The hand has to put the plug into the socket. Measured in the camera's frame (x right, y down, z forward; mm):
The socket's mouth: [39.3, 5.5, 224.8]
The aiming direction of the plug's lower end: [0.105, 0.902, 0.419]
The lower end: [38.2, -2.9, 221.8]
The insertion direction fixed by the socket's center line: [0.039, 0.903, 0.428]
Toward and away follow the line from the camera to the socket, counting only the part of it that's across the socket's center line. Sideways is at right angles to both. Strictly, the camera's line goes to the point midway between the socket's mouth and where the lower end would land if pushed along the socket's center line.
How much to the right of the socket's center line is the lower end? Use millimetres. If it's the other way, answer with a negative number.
-0.9
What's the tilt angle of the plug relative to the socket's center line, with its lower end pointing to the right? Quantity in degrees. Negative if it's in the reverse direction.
3.8
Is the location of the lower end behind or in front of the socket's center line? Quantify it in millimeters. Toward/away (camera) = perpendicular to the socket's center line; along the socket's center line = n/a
Behind, 0.7 mm
